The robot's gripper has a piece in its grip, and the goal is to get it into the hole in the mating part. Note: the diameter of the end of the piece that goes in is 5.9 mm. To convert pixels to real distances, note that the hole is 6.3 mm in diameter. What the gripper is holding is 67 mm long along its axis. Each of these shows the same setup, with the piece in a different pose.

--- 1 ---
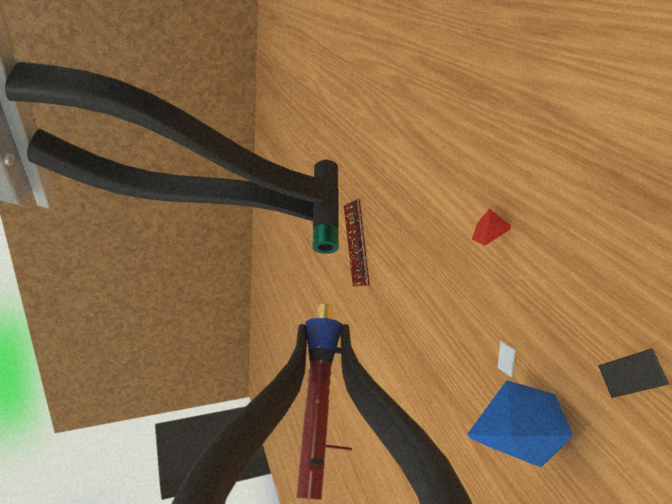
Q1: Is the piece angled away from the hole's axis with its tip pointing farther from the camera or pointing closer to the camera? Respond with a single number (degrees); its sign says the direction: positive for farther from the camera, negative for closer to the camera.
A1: 0
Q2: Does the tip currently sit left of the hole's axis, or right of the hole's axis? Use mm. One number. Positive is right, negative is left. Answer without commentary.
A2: 0
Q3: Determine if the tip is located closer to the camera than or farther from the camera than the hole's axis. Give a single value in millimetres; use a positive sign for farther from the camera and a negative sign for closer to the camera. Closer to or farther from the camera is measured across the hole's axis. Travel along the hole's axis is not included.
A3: -7

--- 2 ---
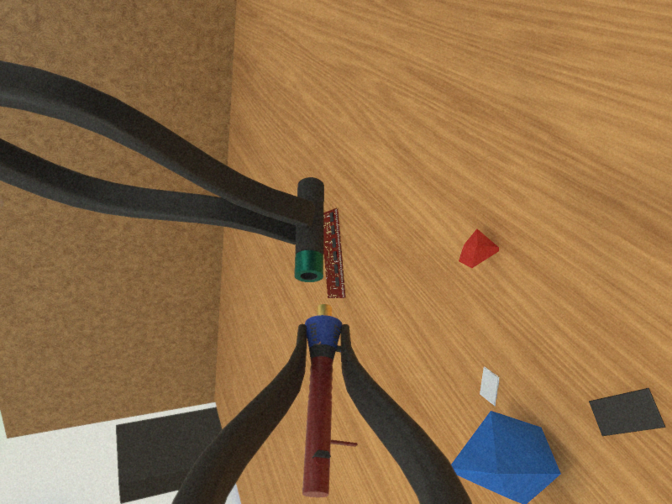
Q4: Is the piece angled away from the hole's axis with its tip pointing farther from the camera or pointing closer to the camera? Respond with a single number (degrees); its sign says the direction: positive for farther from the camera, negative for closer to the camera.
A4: 9
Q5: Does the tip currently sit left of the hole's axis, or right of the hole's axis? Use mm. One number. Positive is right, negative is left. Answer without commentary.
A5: 6
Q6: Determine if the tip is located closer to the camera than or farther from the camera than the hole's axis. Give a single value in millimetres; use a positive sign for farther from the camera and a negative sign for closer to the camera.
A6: 8

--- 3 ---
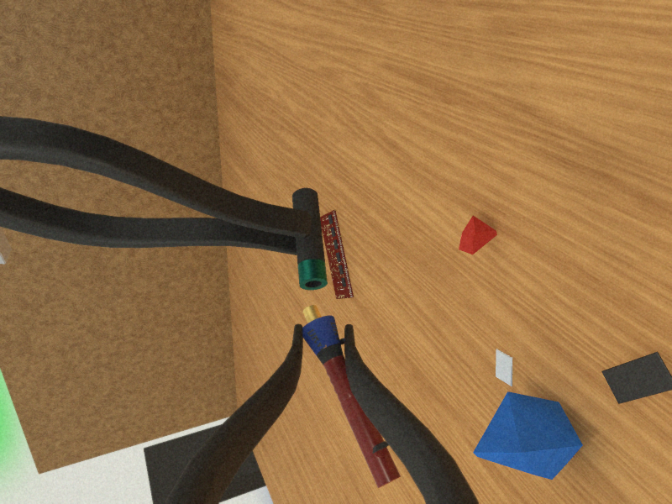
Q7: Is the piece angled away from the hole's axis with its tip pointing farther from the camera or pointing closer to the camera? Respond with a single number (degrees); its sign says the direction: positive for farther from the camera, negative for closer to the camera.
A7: 0
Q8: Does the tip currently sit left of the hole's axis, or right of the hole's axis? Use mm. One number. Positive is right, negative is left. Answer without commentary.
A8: -2
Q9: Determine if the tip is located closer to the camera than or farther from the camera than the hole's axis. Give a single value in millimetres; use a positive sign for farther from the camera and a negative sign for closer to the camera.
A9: 0

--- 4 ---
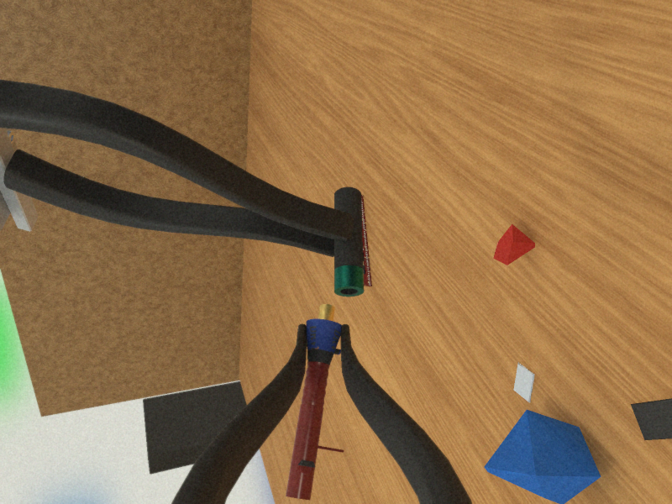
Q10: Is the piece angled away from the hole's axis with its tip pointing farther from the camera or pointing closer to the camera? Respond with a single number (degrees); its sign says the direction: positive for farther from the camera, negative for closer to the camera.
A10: -1
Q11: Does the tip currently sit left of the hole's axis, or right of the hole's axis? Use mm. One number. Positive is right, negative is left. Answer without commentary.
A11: -8
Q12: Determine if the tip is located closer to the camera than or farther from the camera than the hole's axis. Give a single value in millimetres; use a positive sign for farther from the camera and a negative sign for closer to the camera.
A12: 7

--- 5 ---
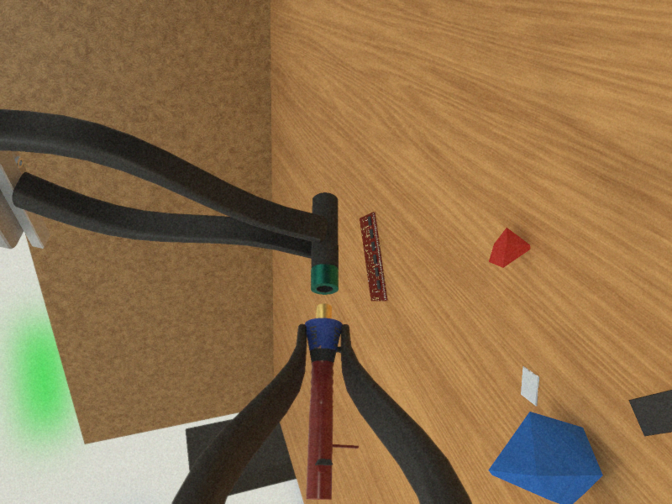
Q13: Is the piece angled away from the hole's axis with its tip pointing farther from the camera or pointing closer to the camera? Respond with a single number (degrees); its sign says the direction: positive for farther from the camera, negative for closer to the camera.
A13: 0
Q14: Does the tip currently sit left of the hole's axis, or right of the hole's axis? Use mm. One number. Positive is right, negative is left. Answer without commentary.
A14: 0
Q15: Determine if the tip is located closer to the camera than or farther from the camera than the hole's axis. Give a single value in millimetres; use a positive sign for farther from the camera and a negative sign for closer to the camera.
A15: -2

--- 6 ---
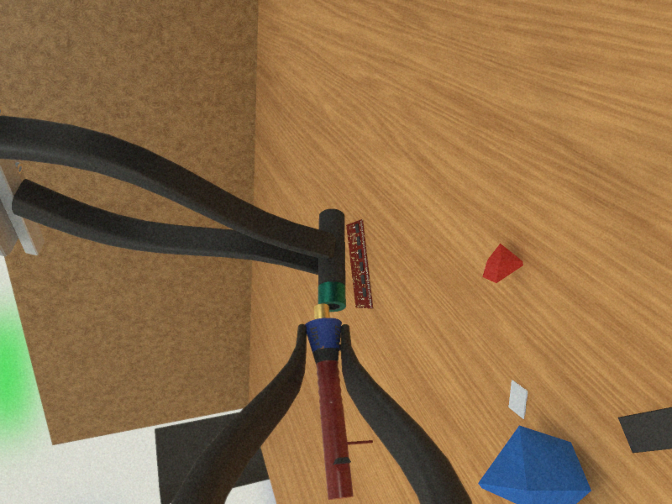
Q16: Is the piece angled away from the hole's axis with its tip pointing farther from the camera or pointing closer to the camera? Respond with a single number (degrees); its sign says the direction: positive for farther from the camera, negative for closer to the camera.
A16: 0
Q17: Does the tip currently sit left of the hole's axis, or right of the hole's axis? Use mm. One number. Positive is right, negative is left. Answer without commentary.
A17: -4
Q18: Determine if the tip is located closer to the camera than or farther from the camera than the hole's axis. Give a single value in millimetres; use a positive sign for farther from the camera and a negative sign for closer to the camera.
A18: -5

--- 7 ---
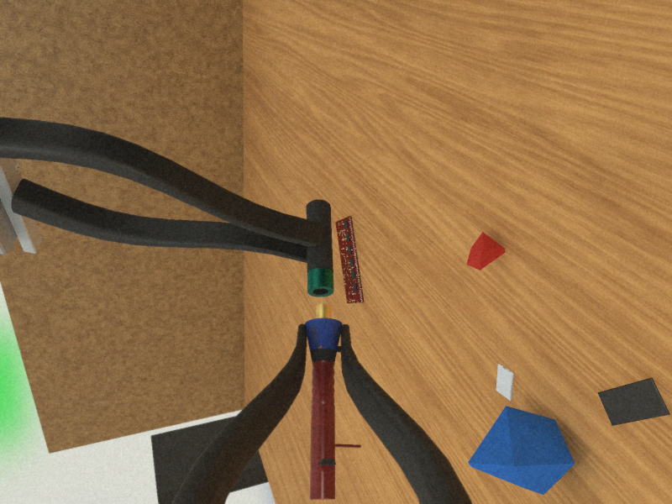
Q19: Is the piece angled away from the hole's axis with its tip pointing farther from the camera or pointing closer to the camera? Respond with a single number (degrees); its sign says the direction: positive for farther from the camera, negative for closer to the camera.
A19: 0
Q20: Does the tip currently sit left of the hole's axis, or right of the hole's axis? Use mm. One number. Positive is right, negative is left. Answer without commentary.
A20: 1
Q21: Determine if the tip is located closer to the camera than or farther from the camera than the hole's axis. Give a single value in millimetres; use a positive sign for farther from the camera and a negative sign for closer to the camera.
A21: -12
